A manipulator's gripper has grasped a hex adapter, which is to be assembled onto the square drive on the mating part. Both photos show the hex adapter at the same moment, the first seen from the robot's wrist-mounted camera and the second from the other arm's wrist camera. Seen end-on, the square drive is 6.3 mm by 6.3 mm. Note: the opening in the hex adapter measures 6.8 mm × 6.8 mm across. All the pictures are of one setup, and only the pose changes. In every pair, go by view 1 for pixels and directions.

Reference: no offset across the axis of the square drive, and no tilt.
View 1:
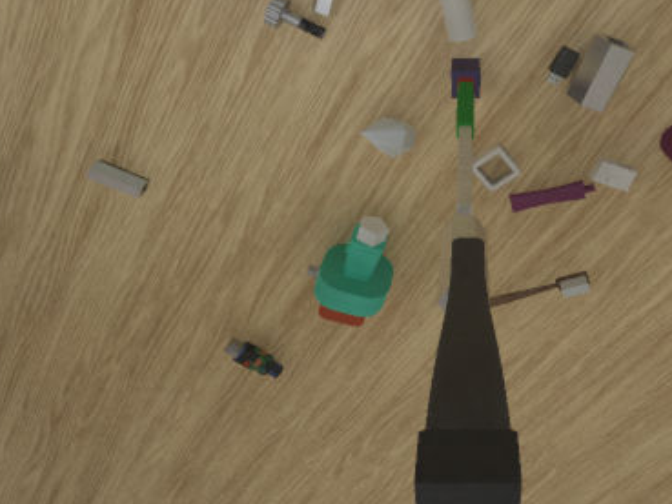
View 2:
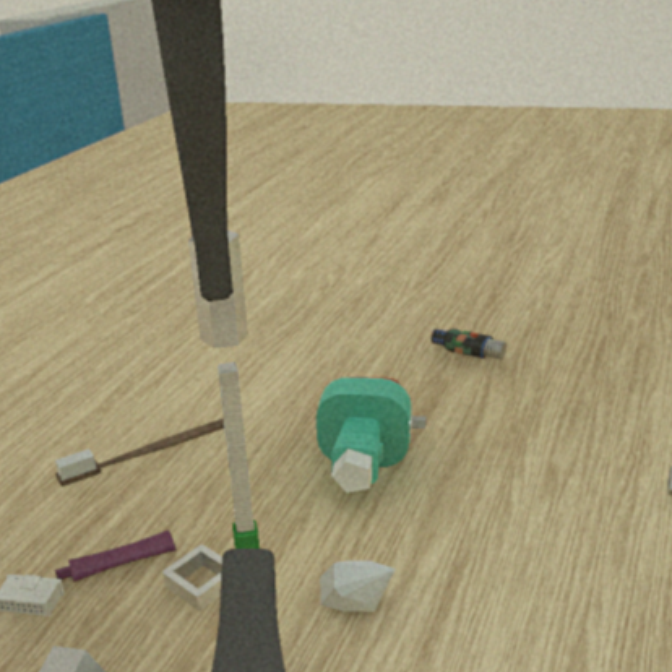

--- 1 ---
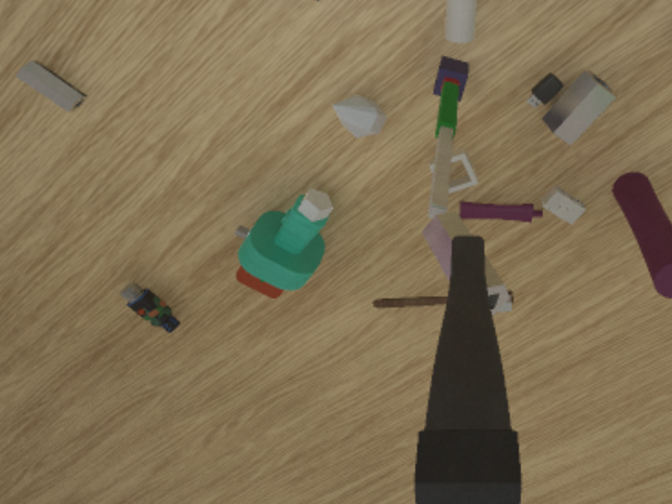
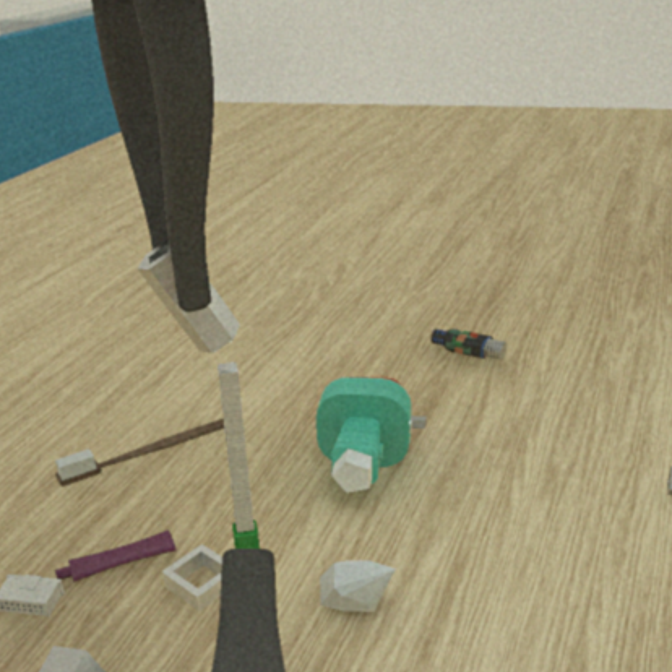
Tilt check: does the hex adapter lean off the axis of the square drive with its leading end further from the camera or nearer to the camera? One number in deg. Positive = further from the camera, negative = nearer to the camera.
-5

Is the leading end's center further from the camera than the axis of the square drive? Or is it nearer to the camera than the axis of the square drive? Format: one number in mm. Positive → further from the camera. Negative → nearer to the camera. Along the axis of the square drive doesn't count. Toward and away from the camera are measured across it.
-2.9

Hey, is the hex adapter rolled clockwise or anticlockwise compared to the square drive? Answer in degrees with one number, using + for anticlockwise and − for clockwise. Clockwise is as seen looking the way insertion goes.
3

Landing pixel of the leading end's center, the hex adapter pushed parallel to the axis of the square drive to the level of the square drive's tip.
x=443, y=207

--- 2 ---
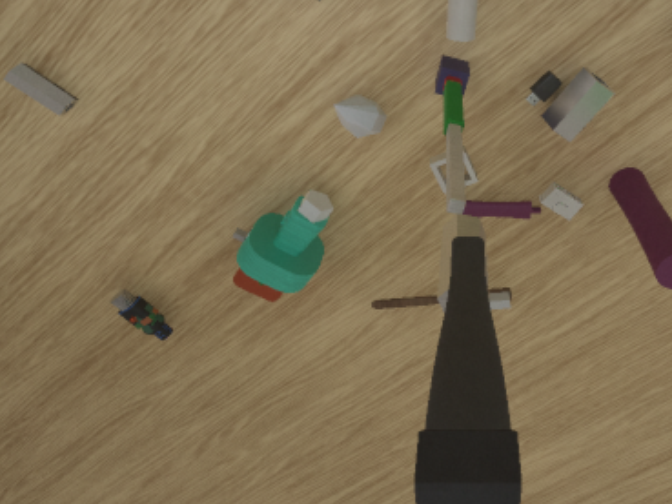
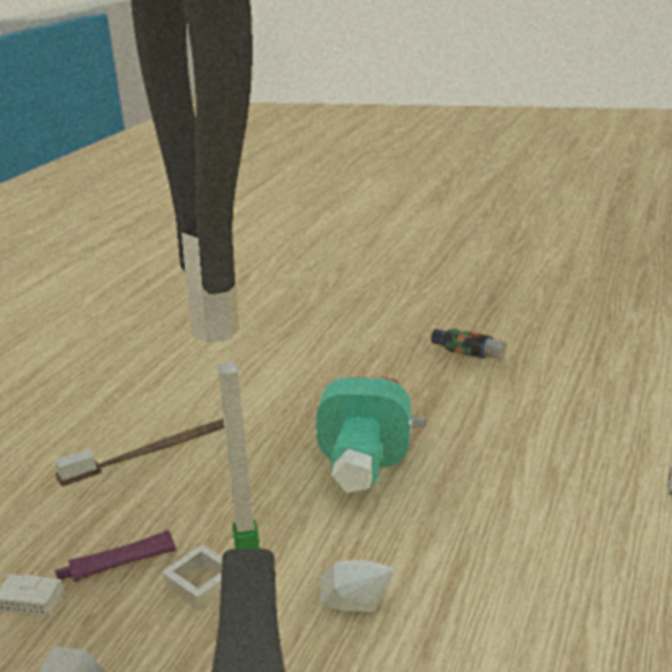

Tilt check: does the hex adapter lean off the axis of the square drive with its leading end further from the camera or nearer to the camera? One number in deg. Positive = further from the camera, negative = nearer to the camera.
0

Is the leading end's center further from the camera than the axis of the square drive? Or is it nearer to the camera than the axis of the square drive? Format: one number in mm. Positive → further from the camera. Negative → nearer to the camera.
0.9

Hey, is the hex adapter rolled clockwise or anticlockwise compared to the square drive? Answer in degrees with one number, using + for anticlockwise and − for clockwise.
4

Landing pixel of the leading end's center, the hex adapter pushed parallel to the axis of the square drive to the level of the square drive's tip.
x=463, y=209

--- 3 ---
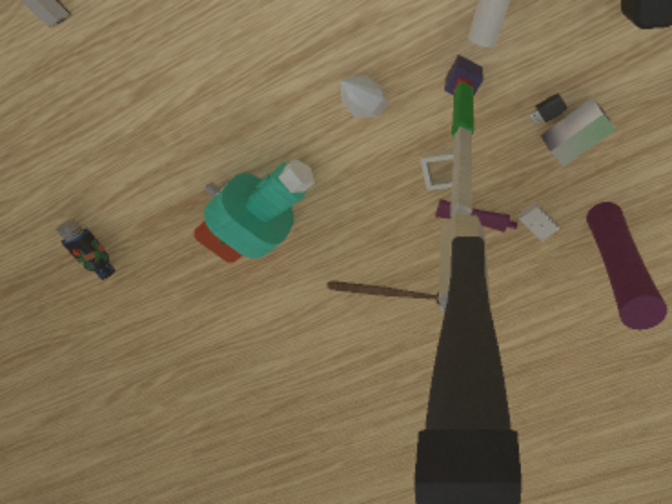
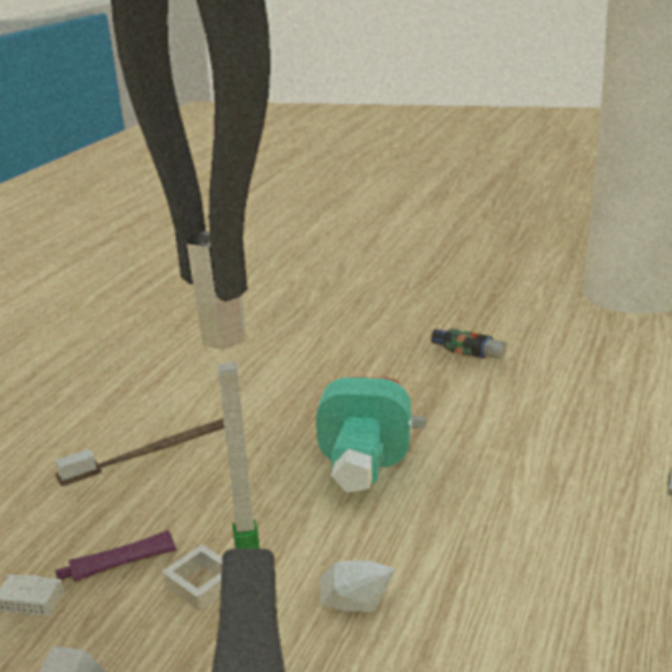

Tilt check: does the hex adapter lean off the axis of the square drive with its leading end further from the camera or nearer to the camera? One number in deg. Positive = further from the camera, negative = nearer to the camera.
-1

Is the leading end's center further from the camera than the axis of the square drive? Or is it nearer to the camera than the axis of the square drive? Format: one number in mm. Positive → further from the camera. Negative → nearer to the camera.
-1.2

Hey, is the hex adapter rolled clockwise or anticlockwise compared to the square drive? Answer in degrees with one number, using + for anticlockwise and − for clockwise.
19

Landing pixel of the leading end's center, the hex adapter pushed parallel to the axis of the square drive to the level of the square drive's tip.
x=463, y=211
